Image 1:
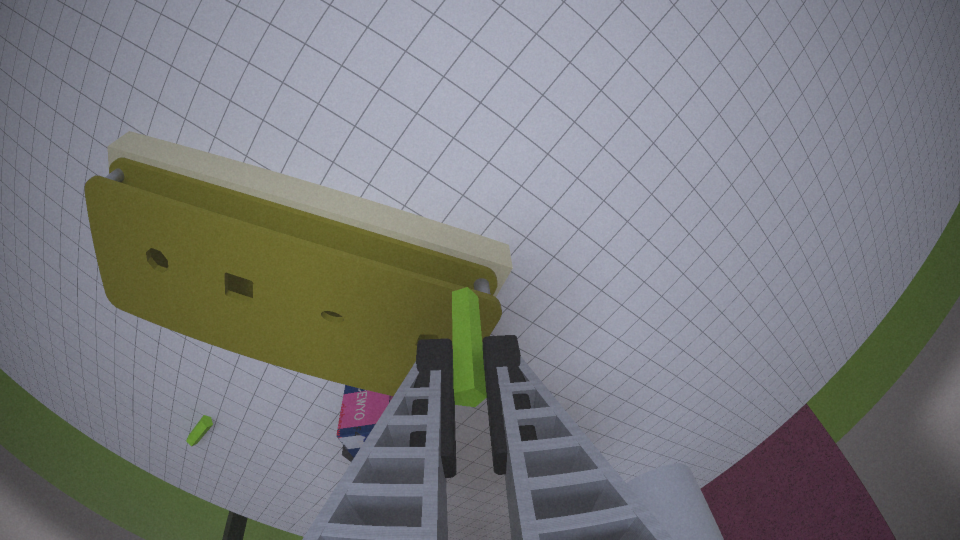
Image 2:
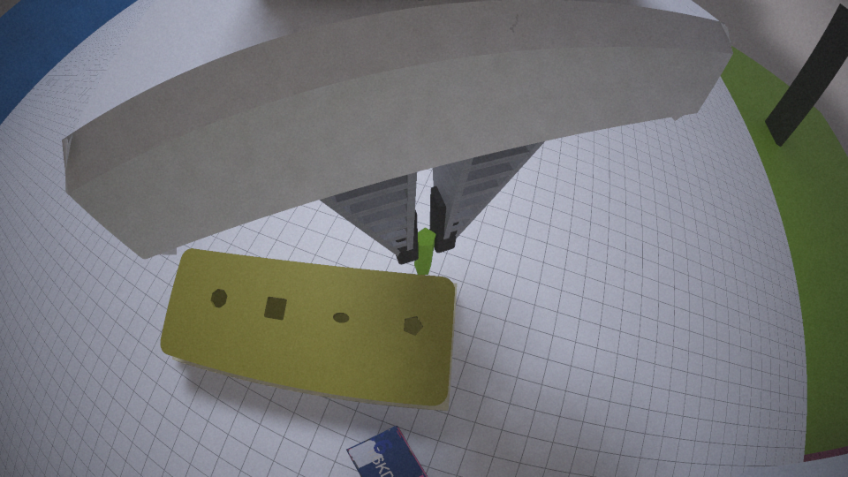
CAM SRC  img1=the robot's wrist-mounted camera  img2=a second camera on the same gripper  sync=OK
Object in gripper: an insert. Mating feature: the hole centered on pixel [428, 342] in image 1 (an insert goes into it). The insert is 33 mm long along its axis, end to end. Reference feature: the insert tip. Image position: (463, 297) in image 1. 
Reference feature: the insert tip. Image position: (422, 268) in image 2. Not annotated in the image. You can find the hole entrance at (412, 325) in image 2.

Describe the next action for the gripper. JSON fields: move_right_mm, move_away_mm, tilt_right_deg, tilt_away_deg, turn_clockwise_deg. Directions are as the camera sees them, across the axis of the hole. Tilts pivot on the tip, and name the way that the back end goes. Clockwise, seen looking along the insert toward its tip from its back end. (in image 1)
{"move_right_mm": -10.3, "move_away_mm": 22.8, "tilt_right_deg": 0, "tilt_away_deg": 0, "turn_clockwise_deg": 24}
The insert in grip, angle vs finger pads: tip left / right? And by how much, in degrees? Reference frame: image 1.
0.0°
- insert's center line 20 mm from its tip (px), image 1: (466, 353)
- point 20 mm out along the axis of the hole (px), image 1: (426, 394)
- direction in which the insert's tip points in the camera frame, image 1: [-0.06, -0.61, 0.79]
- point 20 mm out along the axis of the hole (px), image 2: (412, 316)
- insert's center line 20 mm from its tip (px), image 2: (424, 250)
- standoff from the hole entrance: 4 mm
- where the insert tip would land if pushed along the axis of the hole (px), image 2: (422, 271)
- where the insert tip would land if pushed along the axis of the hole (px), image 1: (463, 287)
